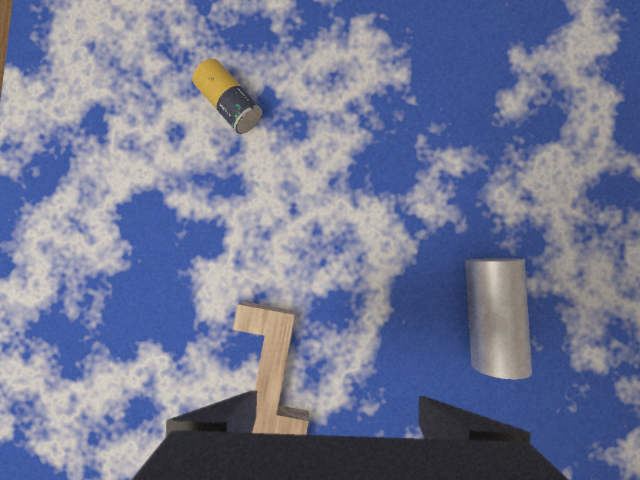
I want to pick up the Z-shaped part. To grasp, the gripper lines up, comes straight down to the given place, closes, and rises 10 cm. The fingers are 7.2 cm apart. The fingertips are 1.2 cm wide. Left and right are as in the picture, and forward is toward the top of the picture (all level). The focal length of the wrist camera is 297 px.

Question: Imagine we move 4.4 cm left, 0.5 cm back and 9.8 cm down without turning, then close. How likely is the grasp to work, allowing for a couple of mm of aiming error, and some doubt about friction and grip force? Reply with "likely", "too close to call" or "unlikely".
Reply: likely

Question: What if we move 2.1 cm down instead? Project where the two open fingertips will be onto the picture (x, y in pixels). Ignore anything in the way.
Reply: (265, 382) and (404, 386)

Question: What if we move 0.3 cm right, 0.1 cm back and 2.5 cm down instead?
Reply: (272, 380) and (408, 385)
